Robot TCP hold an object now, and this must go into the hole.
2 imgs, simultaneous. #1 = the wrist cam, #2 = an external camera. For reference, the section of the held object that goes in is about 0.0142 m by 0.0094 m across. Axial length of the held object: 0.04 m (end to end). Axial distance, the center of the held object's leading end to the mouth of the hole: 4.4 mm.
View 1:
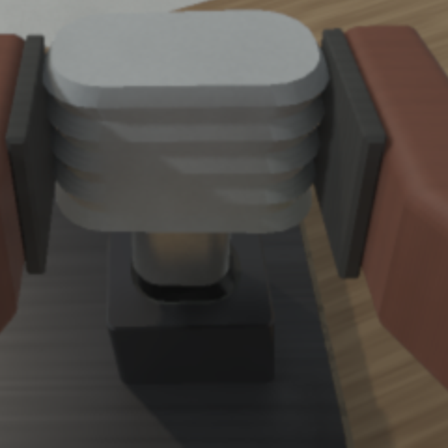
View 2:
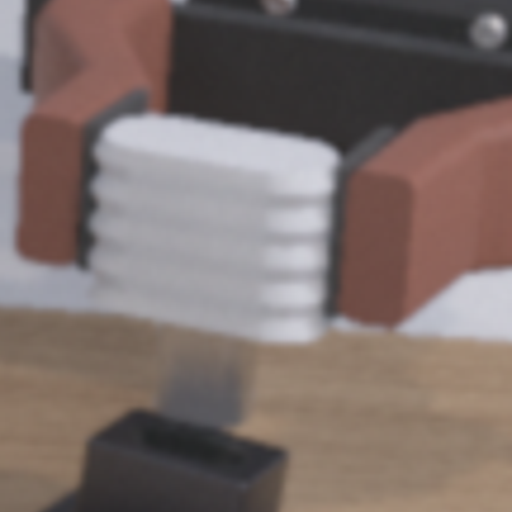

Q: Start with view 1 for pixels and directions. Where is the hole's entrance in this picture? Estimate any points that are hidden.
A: [185, 267]
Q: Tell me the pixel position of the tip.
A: [180, 259]
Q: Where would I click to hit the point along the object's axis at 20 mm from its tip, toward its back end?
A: [180, 163]
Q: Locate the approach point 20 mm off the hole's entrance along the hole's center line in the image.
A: [175, 185]
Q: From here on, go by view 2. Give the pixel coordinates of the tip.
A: [202, 412]
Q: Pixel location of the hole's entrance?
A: [189, 443]
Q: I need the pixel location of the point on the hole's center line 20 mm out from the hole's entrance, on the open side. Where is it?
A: [213, 310]
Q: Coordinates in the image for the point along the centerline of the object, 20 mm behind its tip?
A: [211, 279]
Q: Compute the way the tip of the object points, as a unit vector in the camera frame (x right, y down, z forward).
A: [-0.04, 0.94, 0.33]
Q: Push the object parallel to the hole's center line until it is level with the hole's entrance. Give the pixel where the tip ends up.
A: [197, 442]
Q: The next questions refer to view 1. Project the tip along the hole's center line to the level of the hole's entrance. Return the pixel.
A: [182, 276]
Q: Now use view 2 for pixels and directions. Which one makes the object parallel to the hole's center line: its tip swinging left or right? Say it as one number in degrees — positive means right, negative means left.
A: -6
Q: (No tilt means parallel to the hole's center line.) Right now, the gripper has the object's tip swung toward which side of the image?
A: Right
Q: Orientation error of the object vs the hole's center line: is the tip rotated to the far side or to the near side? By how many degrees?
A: 4 degrees to the far side
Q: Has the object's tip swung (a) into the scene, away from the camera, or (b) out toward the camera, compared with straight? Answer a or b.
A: a
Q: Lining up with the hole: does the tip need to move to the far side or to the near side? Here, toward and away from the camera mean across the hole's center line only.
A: near side
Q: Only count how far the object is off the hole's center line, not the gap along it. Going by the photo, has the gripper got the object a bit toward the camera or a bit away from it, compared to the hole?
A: A bit away from the camera, 1.3 mm.
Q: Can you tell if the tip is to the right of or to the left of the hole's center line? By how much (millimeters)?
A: 1.0 mm right
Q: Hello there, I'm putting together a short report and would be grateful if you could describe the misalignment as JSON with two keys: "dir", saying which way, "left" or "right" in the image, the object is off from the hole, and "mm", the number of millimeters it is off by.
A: {"dir": "right", "mm": 1.0}
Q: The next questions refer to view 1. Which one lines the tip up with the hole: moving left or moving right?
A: right
